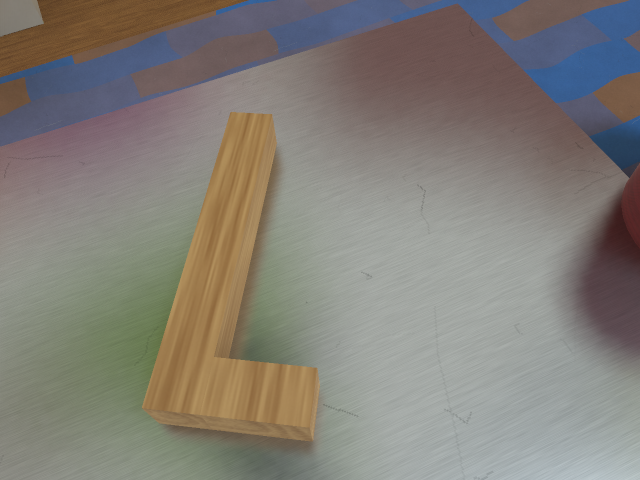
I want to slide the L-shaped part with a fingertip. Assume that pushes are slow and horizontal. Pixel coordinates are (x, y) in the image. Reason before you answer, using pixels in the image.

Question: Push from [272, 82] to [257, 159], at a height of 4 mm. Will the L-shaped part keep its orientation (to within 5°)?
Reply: Center of mass: [230, 276]
The line of the push goes through the center of mass.
That leaves almost no lever to turn it.
Answer: Yes
